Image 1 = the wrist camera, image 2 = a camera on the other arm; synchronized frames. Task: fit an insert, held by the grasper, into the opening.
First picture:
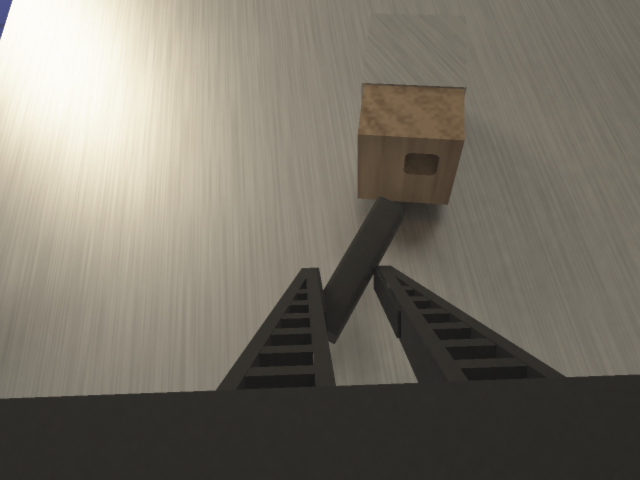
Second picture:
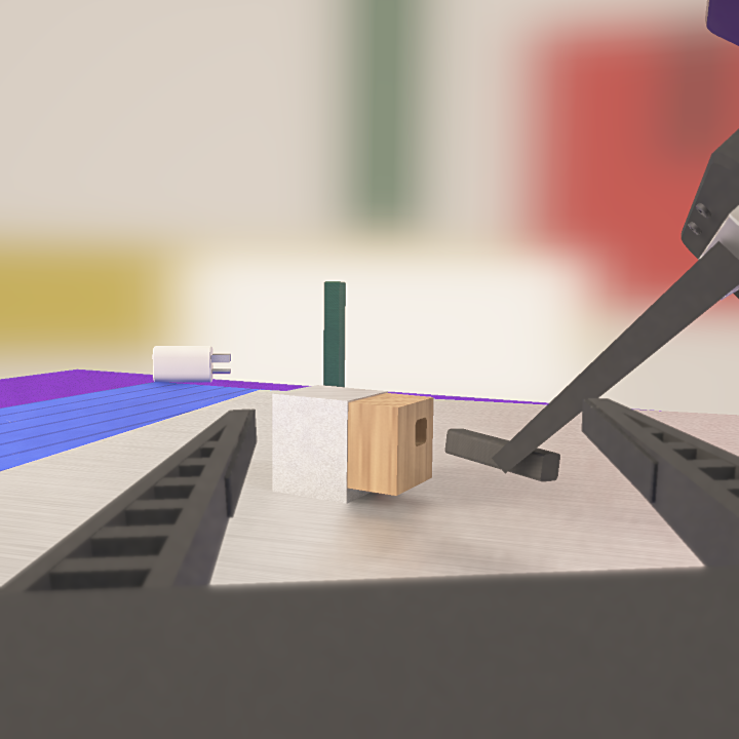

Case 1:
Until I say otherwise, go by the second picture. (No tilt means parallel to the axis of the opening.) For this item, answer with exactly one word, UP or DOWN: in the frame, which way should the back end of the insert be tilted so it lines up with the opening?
UP
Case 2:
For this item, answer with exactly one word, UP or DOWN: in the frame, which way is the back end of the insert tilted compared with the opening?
DOWN
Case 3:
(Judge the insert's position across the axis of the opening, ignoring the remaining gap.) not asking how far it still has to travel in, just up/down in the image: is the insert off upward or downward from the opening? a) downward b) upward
a
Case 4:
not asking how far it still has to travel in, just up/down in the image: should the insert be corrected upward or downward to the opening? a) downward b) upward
b
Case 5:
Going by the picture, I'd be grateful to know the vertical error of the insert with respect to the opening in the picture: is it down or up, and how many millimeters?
Down, 2 mm
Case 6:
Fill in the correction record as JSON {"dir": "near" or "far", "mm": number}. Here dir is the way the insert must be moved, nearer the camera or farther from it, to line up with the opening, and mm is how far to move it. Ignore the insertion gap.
{"dir": "far", "mm": 8}
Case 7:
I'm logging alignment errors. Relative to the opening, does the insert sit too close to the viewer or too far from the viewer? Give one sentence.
It sits too close to the viewer.
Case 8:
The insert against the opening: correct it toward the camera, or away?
away
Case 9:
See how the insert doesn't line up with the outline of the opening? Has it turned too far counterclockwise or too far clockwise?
clockwise
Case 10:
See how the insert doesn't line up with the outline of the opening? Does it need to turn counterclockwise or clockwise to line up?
counterclockwise
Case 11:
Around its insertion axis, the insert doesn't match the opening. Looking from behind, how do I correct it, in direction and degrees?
Counter-clockwise by 5°
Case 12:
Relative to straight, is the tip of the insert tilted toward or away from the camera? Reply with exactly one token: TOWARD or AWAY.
AWAY
